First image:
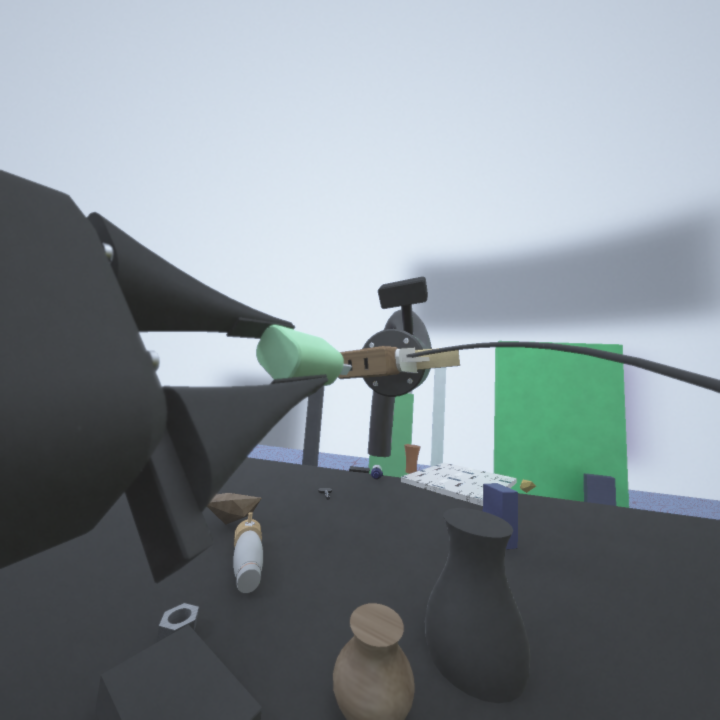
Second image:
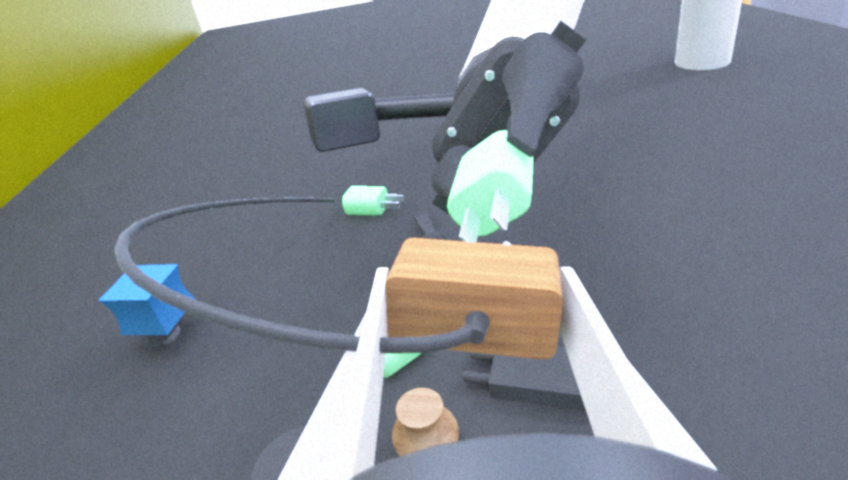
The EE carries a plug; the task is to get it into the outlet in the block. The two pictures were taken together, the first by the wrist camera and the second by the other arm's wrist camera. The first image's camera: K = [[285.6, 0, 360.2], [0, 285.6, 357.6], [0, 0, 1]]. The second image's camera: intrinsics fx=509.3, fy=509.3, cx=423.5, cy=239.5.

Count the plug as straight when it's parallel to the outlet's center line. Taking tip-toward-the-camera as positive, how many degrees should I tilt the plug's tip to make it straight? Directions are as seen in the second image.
7 degrees
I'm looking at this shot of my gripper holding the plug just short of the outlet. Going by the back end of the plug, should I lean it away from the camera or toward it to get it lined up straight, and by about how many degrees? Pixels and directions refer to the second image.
Away from the camera, 7°
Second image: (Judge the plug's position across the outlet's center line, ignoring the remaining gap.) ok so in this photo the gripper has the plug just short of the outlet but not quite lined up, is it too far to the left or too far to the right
too far to the left
